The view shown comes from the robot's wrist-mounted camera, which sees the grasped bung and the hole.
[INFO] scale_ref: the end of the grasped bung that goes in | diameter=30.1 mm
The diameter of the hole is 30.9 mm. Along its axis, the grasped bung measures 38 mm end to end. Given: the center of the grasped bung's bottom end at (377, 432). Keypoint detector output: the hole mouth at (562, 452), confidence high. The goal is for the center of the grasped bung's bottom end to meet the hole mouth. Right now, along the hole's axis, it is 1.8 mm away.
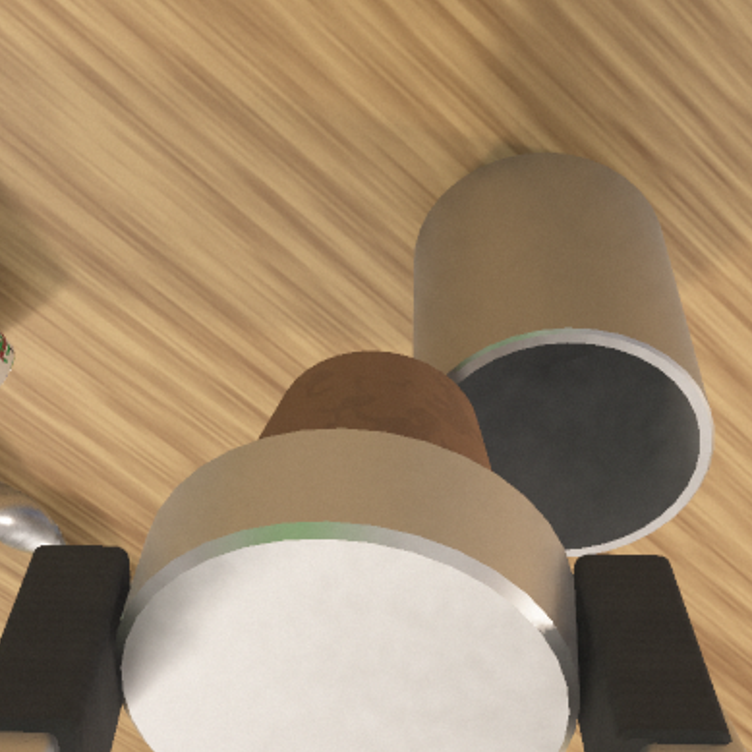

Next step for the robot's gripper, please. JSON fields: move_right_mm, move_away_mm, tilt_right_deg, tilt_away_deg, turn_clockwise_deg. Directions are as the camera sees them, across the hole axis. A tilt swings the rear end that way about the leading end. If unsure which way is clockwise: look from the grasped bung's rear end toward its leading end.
{"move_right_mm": 20.7, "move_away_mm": 5.4, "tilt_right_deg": 3, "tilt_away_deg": 0, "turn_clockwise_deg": 0}
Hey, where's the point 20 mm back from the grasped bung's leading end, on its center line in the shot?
(360, 560)
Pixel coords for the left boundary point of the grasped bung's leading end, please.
(277, 432)
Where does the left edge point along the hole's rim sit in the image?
(426, 456)
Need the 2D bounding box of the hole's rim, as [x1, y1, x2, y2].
[426, 343, 700, 549]
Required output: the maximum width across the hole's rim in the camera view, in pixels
273
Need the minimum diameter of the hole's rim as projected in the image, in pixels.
206
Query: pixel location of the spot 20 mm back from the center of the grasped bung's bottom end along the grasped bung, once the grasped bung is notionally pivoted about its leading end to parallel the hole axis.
(372, 561)
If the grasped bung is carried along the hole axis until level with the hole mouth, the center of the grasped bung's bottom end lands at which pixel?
(377, 422)
